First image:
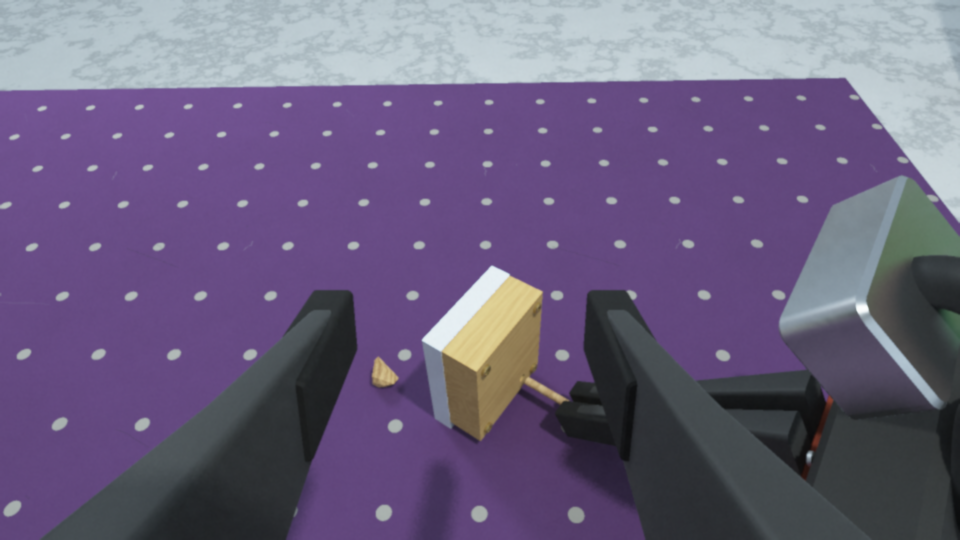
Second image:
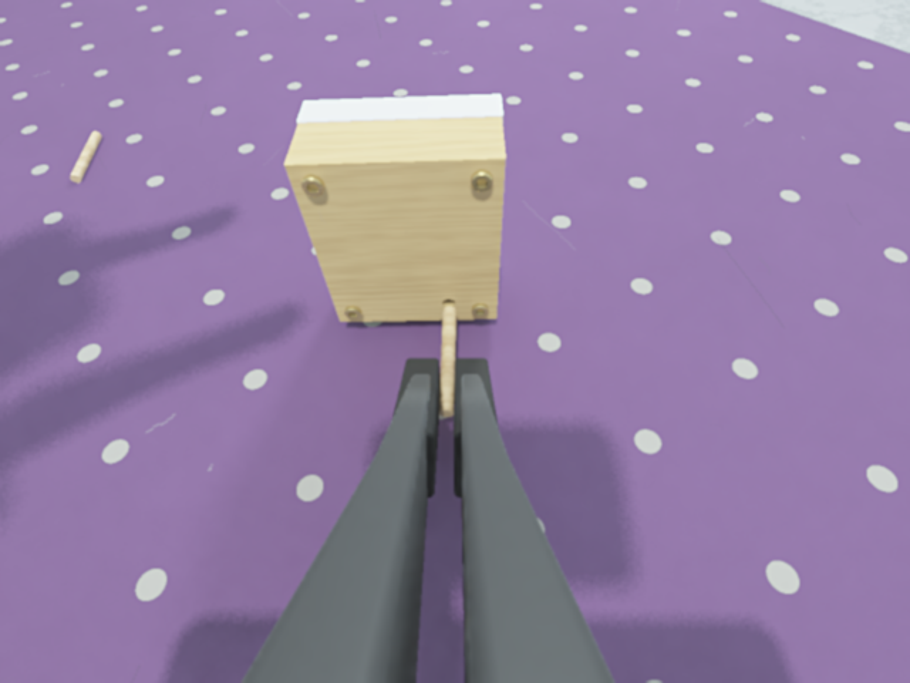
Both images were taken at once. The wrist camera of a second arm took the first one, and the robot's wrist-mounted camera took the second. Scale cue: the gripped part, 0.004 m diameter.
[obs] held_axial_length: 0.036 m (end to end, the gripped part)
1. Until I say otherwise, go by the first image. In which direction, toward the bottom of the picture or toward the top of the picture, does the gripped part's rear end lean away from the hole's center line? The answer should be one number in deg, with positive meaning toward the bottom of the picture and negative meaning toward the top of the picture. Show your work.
Tip at [526, 380]
10 mm back along its center line: [543, 390]
If it were straight, that would be at [543, 390]
The difference has a component of 0.3 px toward the bottom of the picture
At about 2.03 px/mm, that's 0.3 / 2.03 = 0.1 mm
Its rear end leans asin(0.1 / 10) = 1° that way, so its tip points toward the top of the picture
=> 1
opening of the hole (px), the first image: [522, 377]
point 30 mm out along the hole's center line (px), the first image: [574, 407]
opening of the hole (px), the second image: [448, 303]
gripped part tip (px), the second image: [449, 310]
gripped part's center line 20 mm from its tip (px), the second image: [447, 363]
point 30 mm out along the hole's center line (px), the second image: [448, 384]
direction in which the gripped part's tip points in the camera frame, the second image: [0.02, -0.80, 0.60]
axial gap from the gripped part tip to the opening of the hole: 2.7 mm
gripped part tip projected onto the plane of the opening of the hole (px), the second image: [449, 304]
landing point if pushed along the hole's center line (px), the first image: [522, 378]
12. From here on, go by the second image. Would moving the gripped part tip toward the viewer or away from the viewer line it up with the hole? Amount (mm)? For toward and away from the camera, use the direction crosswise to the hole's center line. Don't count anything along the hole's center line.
toward, 0.4 mm
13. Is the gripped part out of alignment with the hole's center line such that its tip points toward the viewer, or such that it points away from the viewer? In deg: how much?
0°
